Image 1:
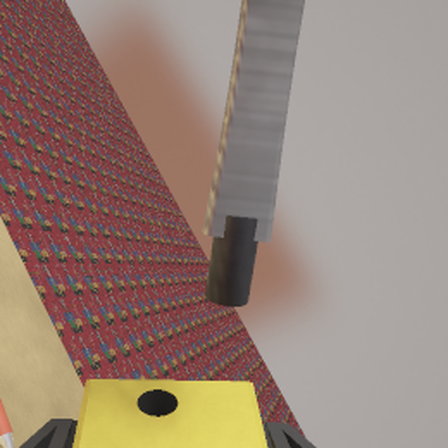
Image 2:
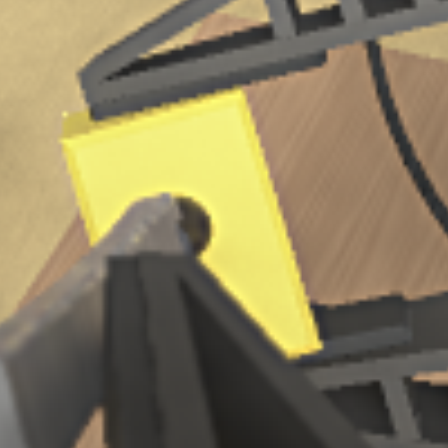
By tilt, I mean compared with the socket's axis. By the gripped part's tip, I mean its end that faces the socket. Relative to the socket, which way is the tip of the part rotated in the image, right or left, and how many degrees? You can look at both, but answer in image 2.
Right, 13 degrees
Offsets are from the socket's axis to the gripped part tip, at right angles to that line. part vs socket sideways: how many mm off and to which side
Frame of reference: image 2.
0.7 mm, right
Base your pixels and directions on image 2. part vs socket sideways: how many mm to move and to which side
0.7 mm, left
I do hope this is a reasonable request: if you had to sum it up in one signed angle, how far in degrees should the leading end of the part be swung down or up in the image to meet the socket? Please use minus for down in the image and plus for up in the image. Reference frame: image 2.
+3°
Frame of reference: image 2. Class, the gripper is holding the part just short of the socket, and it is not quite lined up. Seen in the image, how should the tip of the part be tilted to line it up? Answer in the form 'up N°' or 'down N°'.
up 3°
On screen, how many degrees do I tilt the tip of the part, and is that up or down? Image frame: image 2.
3°, up
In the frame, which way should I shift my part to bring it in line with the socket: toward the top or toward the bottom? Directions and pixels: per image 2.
bottom
